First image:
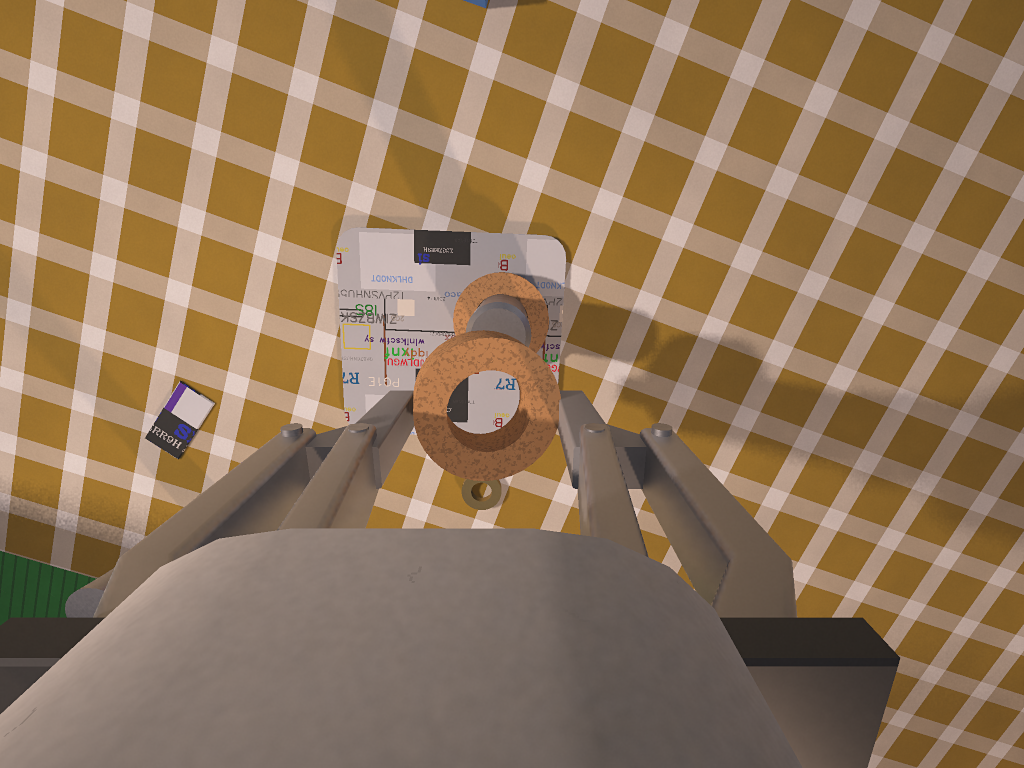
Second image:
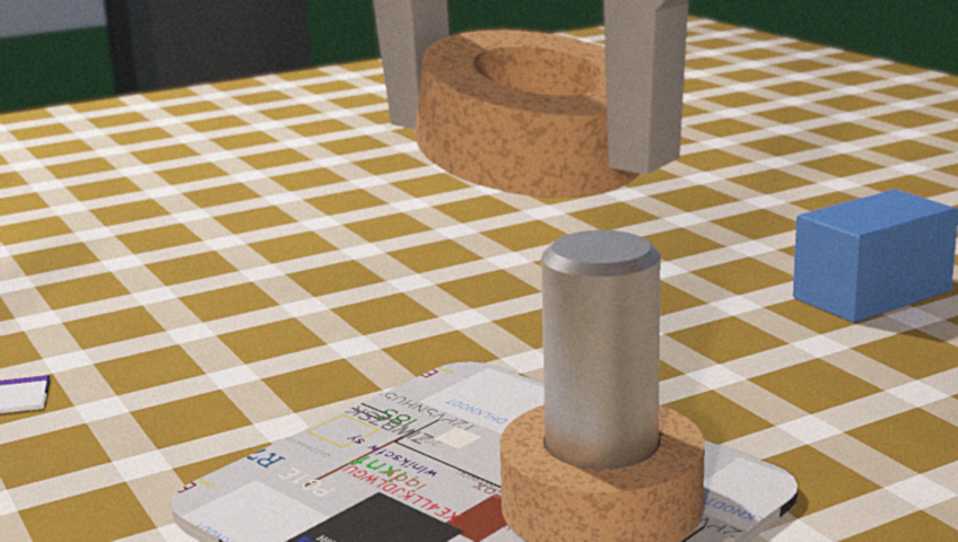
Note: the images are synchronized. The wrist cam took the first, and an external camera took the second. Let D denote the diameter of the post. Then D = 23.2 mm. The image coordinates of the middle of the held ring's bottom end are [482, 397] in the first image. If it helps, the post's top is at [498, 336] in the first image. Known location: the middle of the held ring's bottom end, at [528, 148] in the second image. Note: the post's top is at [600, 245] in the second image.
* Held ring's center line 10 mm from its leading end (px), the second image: [536, 97]
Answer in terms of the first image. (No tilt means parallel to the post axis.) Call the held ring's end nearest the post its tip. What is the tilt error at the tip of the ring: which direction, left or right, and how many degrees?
Left, 11°
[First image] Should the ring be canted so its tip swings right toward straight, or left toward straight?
Right
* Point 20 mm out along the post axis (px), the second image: [600, 146]
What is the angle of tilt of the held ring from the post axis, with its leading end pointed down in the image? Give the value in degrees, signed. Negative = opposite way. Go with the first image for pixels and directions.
0
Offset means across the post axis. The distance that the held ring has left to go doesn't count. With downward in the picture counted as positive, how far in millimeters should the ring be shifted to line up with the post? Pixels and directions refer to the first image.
-15.8 mm
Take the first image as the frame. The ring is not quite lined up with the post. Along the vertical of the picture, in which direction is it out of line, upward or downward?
Downward
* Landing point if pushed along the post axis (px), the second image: [531, 264]
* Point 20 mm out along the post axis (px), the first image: [496, 345]
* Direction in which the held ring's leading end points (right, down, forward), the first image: [-0.20, -0.24, 0.95]
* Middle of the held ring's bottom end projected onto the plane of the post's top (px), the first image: [486, 380]
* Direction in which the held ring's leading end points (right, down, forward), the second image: [-0.11, 0.88, 0.47]
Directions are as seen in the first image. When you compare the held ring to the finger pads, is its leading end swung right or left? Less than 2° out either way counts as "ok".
Left
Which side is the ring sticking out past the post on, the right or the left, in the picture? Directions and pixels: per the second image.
left
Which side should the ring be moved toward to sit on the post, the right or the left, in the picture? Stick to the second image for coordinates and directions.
right
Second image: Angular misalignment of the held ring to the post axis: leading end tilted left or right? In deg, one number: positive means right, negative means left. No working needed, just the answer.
-9
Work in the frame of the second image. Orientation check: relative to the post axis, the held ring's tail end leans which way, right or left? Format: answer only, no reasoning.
Right
